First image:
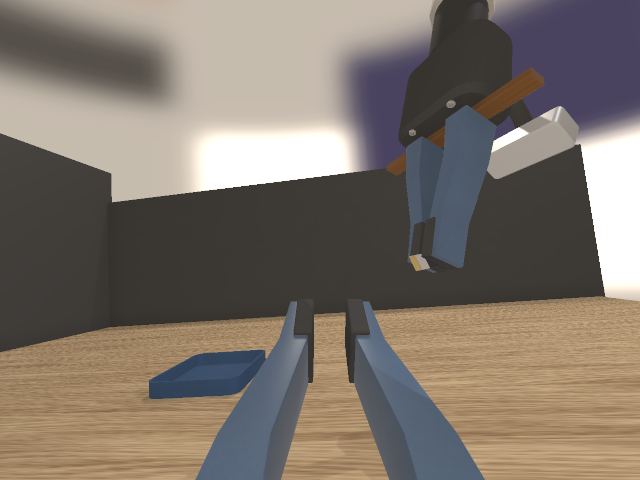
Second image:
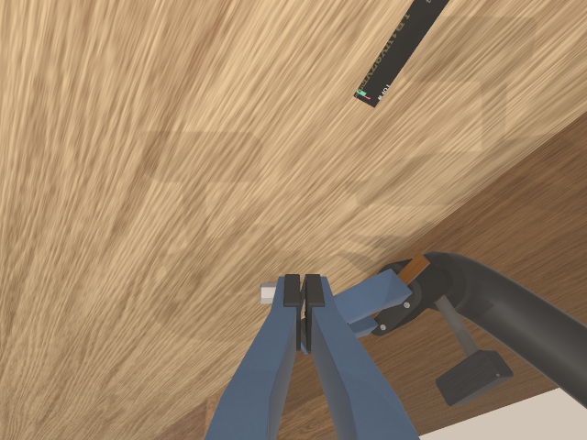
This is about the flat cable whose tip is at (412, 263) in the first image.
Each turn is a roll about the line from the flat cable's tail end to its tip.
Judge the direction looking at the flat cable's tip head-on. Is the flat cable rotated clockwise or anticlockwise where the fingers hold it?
Anticlockwise

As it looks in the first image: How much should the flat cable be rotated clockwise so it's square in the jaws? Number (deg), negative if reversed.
+15

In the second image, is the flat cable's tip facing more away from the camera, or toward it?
Away

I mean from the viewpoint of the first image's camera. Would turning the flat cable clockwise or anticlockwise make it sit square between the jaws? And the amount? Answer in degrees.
Clockwise, 15°

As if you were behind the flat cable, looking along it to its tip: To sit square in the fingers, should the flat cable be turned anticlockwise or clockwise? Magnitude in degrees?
Anticlockwise, 15°

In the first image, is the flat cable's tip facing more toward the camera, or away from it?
Toward
